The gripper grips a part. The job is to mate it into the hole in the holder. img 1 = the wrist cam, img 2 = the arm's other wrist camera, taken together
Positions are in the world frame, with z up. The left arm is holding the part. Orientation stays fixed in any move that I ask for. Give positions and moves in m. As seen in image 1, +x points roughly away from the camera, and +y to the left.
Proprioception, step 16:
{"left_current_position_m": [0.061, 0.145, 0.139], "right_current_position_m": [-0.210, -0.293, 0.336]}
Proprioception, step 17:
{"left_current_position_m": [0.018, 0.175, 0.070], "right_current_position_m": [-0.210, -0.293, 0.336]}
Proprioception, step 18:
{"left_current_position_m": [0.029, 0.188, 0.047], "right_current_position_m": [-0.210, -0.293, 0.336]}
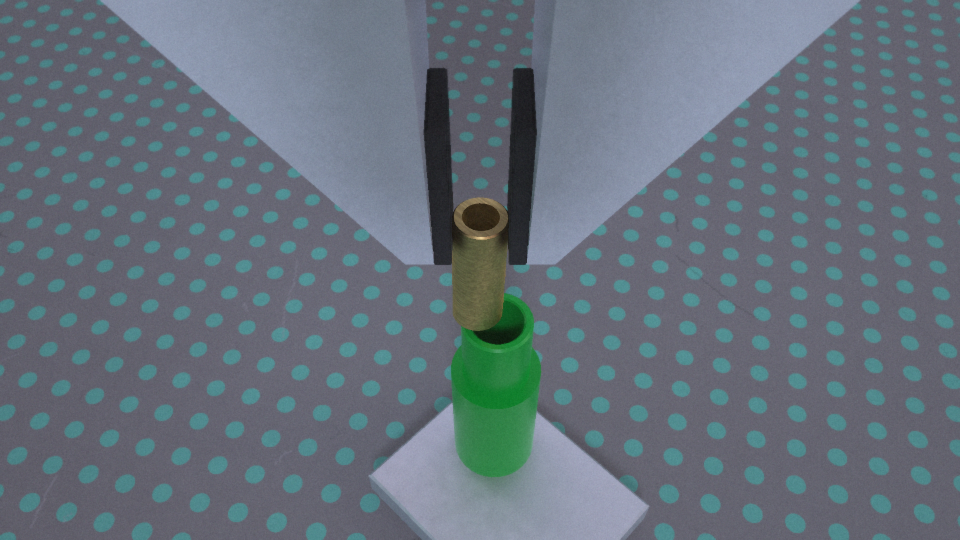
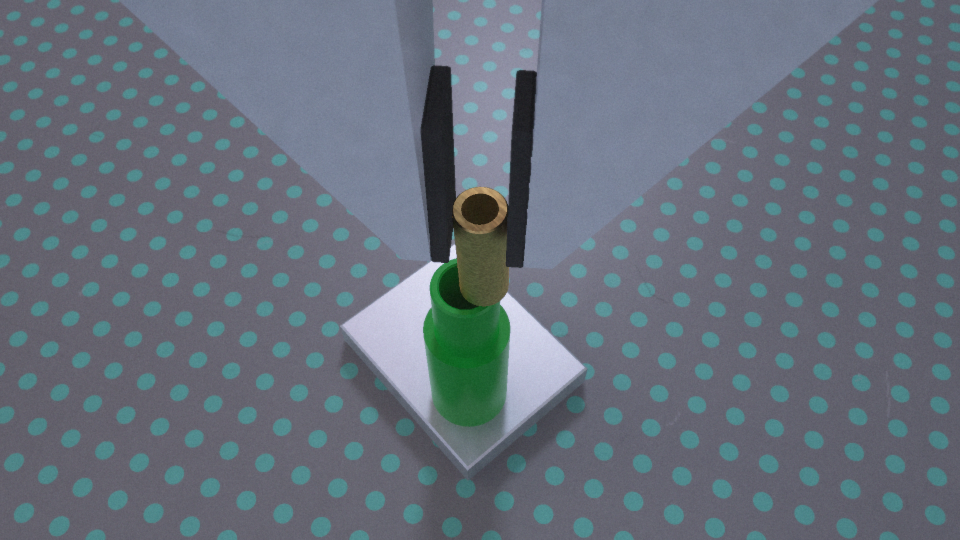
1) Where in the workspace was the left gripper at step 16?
[0.061, 0.145, 0.139]

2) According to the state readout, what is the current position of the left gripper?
[0.029, 0.188, 0.047]

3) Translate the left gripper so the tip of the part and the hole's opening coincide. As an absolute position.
[0.028, 0.185, 0.045]

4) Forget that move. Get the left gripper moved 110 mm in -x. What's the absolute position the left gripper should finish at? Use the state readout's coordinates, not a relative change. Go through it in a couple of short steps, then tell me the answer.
Now at [0.029, 0.188, 0.047]
Move by [-0.110, 0.000, 0.000]
x: 0.029 - 0.110 = -0.081
y: 0.188 + 0.000 = 0.188
z: 0.047 + 0.000 = 0.047
Final answer: [-0.081, 0.188, 0.047]
